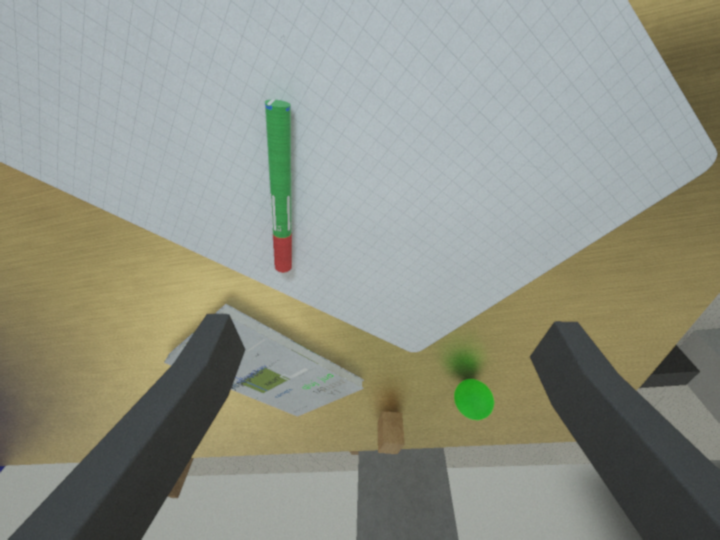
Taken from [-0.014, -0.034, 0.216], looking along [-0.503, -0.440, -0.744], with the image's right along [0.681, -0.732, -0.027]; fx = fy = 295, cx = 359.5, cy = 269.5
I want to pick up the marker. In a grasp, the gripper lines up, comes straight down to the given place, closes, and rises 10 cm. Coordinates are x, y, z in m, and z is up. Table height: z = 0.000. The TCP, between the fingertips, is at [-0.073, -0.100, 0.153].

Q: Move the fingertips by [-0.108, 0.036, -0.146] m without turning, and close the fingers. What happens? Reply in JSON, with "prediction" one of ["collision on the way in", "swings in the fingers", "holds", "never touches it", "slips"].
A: {"prediction": "holds"}
